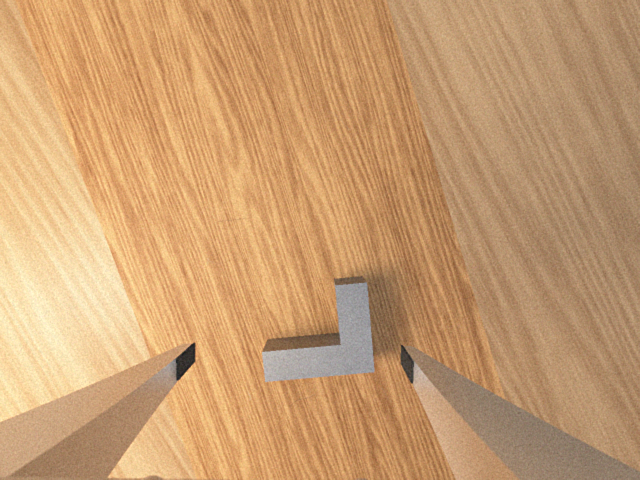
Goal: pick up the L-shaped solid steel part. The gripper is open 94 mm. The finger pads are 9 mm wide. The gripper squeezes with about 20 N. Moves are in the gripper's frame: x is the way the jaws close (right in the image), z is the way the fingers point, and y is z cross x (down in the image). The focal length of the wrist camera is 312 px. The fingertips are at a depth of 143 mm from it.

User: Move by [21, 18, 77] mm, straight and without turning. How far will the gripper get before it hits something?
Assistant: All the way

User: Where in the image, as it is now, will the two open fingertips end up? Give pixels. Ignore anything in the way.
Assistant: [268, 330] and [401, 331]

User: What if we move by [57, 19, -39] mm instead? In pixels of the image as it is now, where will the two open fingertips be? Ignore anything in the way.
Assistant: [319, 459] and [598, 463]

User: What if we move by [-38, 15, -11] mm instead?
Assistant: [98, 395] and [318, 398]

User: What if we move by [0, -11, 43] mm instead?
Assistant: [224, 302] and [382, 304]

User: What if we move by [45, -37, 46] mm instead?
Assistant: [300, 258] and [457, 260]
